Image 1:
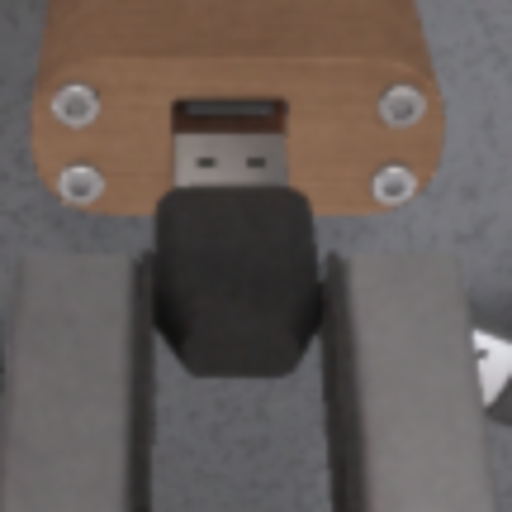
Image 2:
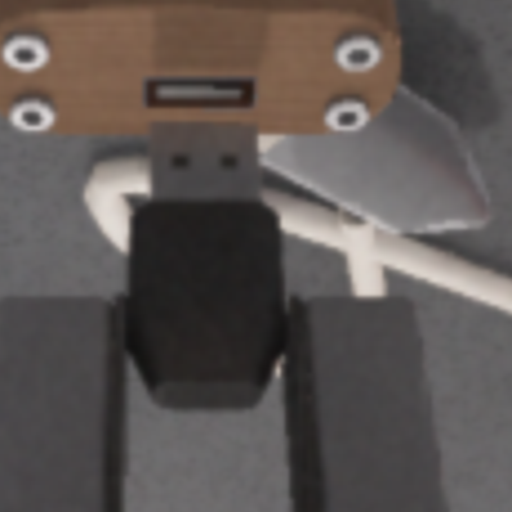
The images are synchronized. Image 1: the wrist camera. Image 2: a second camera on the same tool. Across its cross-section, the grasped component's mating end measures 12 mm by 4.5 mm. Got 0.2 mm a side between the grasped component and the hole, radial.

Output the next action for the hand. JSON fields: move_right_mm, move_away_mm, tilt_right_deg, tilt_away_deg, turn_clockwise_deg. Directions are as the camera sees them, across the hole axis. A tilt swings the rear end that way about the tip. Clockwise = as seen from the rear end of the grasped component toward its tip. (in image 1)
{"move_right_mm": 0.2, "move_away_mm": 0.0, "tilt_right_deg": 0, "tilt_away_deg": -1, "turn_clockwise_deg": 0}
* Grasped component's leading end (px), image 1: (229, 149)
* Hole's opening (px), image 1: (229, 119)
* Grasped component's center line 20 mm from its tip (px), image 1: (235, 266)
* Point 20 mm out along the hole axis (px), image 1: (234, 228)
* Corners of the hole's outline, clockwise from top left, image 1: (173, 100), (285, 100), (284, 138), (173, 137)
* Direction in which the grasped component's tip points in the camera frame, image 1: [-0.01, -0.63, 0.77]
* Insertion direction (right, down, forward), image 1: [0.00, -0.63, 0.78]
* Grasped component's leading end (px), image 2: (203, 133)
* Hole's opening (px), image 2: (200, 92)
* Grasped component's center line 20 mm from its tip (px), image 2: (205, 286)
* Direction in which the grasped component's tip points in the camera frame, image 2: [0.01, -0.85, 0.53]
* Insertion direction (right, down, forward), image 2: [0.00, -0.85, 0.52]
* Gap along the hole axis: 5.9 mm
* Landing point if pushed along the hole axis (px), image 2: (201, 92)
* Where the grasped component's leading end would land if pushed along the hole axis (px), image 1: (227, 119)
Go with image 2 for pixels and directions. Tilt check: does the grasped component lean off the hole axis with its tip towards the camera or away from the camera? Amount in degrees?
1° away
